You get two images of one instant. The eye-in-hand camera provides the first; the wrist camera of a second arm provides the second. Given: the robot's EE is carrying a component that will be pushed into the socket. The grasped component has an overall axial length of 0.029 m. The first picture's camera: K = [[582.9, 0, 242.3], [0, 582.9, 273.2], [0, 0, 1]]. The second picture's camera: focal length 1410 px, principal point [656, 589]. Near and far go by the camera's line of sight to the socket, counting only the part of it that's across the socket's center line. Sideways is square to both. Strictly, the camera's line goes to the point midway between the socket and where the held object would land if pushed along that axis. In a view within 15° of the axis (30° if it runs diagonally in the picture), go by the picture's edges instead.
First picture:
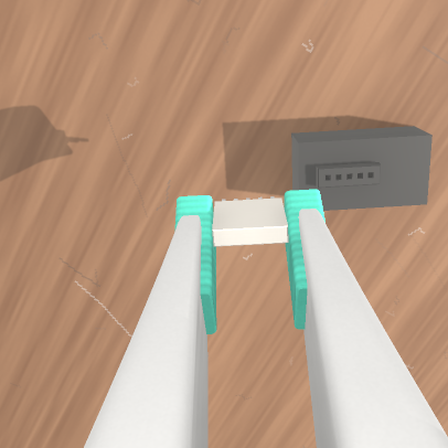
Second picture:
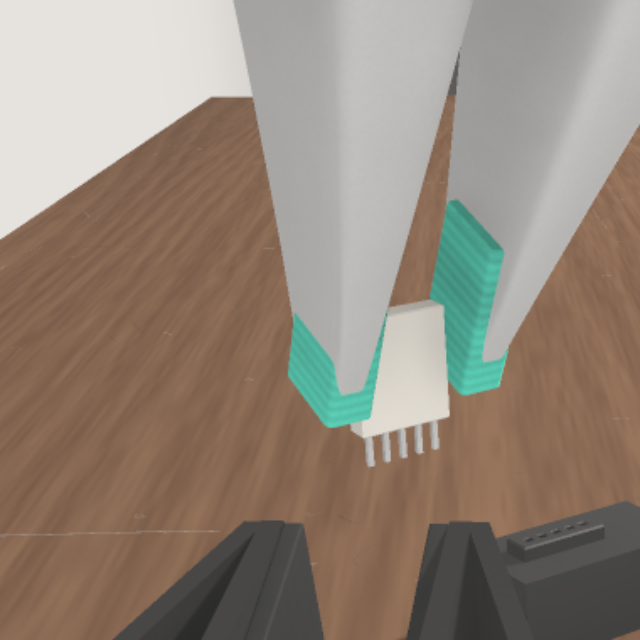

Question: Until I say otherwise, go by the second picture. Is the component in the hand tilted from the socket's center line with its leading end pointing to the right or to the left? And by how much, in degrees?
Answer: 0.1 degrees left
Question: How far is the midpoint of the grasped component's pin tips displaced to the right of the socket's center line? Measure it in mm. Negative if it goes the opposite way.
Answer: -29.6
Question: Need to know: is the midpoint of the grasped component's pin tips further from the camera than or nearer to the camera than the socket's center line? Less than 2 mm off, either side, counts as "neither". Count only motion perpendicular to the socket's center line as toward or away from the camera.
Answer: Nearer
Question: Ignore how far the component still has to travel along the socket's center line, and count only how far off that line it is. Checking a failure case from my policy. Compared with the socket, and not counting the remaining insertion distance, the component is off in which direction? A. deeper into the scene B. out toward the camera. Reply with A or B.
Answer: B
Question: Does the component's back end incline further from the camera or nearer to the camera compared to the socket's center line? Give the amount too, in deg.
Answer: 3.1 degrees nearer
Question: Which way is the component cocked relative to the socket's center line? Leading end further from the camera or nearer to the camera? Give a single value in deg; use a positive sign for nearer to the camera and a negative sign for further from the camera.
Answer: -3.1
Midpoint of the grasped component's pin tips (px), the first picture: [248, 199]
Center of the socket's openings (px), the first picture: [349, 176]
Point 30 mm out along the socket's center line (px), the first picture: [371, 201]
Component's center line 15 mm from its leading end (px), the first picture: [249, 217]
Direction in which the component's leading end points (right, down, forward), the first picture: [-0.01, -0.43, 0.90]
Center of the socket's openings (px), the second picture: [556, 531]
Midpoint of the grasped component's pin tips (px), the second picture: [403, 456]
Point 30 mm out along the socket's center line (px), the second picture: [552, 394]
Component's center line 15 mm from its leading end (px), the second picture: [398, 381]
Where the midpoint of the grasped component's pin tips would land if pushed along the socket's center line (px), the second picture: [411, 571]
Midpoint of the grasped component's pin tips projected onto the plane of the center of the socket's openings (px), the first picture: [244, 179]
